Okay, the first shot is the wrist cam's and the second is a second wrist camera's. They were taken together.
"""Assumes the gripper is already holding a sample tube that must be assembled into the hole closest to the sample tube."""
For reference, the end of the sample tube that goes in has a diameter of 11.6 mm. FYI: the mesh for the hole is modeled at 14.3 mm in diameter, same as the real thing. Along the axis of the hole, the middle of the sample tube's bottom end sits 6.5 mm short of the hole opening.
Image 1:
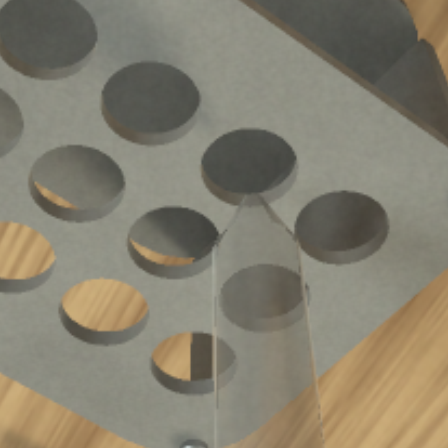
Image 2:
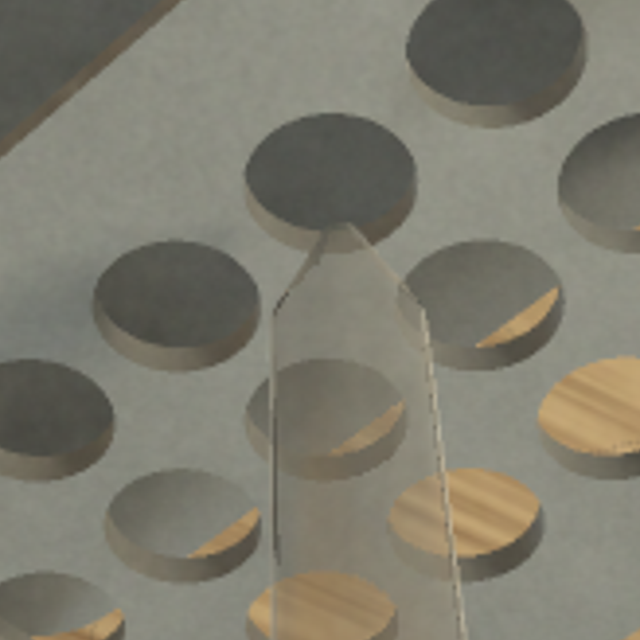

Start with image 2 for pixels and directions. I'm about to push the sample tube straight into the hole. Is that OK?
Yes. It's lined up and straight, so guide it straight in.
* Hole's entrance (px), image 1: (249, 168)
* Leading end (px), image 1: (253, 201)
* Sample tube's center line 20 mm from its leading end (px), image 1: (260, 310)
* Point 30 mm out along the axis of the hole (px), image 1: (259, 330)
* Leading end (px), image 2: (341, 236)
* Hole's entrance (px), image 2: (330, 185)
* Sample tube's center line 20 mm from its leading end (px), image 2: (354, 434)
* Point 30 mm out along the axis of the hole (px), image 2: (349, 477)
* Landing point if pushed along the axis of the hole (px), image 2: (337, 183)
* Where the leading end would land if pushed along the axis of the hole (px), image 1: (251, 171)
